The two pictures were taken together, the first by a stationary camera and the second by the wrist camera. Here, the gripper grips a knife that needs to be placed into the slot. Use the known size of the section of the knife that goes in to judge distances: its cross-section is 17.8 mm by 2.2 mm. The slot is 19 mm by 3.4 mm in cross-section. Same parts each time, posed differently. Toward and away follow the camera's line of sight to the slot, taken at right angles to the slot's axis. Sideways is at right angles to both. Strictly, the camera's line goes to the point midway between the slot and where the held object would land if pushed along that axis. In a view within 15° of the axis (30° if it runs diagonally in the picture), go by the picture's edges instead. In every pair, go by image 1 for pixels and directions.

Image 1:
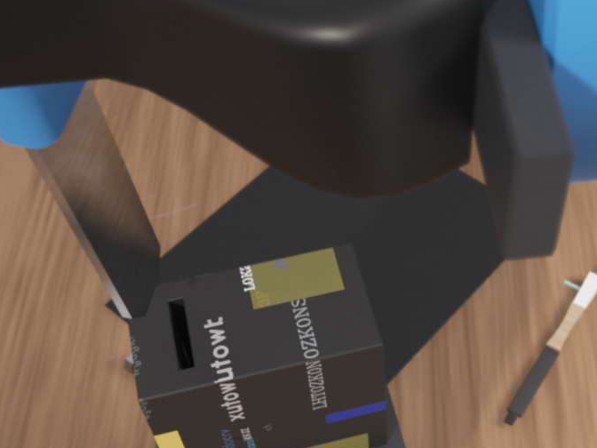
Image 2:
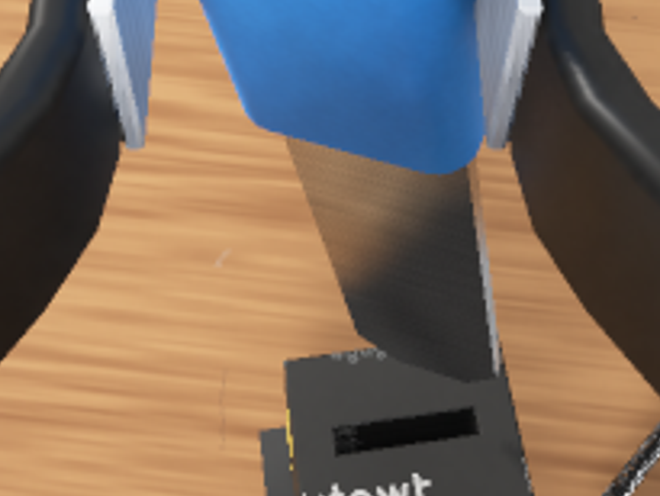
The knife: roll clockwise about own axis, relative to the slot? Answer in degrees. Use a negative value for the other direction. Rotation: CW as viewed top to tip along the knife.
28
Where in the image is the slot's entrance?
(181, 332)
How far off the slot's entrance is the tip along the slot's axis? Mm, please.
11.0 mm

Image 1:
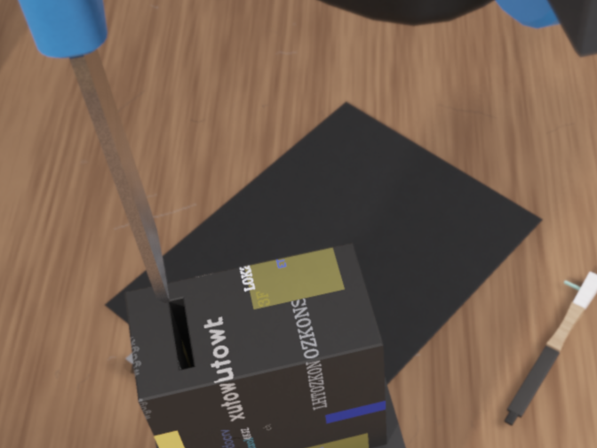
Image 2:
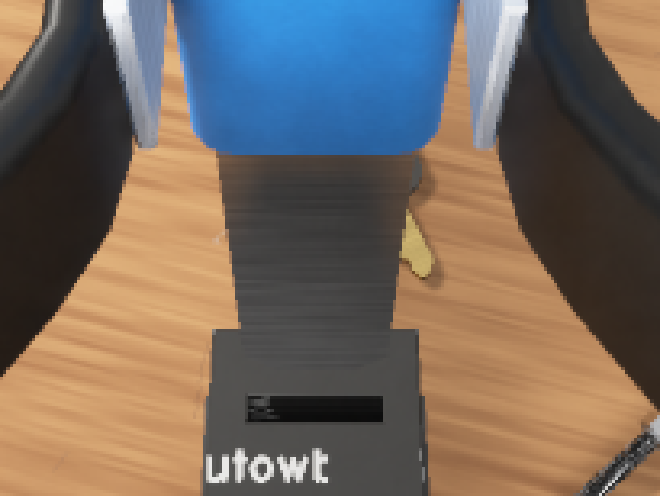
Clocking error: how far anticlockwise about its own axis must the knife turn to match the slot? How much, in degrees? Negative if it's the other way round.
0
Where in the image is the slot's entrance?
(181, 332)
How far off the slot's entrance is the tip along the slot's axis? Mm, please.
19.0 mm
